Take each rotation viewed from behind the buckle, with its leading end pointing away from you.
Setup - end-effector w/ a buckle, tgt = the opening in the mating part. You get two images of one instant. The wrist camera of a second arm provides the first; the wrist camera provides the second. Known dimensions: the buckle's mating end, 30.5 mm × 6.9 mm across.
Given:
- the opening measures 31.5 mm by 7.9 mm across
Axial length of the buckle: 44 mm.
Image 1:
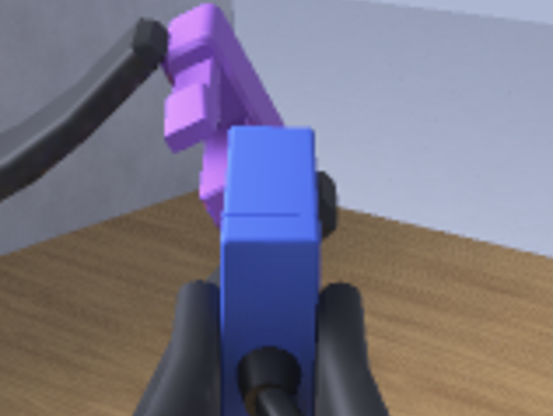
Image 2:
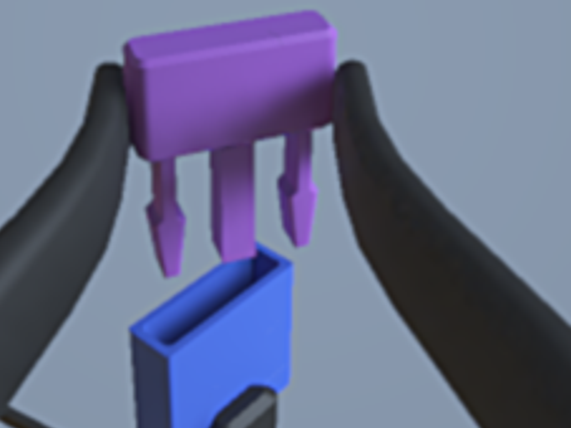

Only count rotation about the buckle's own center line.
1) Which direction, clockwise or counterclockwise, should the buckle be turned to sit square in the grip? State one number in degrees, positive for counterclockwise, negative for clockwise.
-19
